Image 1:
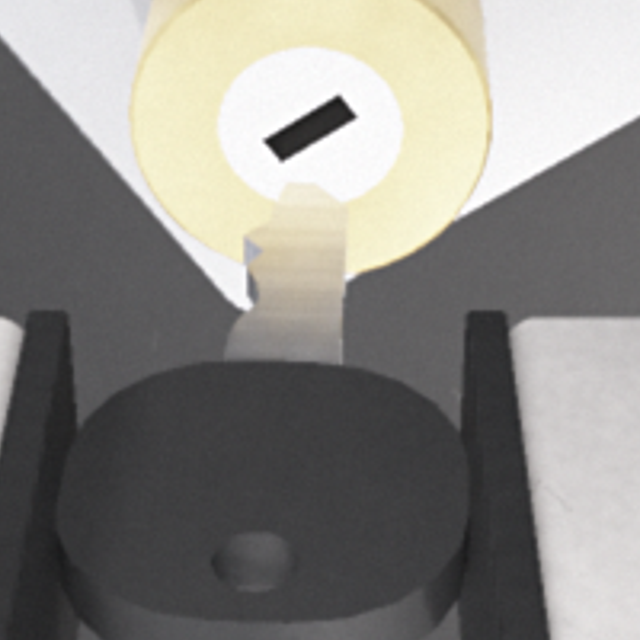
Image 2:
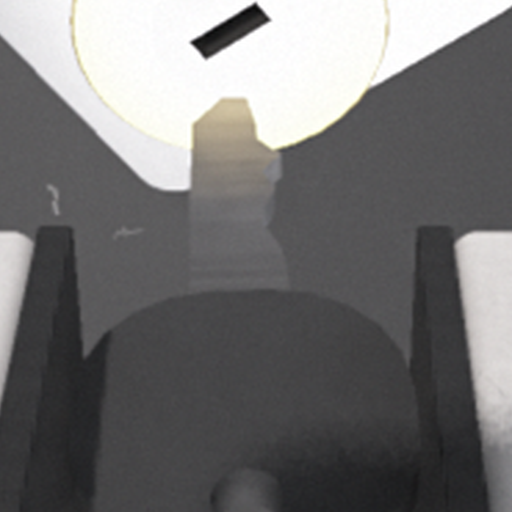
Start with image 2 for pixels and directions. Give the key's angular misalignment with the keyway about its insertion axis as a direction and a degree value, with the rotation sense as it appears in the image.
clockwise 35 deg
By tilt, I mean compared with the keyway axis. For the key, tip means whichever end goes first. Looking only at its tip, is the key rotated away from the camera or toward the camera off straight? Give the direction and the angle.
Toward the camera, 2°
